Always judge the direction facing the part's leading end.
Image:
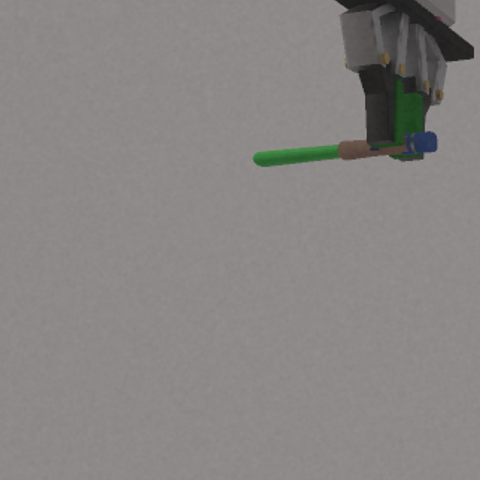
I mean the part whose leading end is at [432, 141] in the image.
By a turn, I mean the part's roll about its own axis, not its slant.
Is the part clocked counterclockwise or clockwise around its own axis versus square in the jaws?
Counterclockwise
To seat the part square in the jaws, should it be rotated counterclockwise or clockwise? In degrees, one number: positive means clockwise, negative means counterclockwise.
12
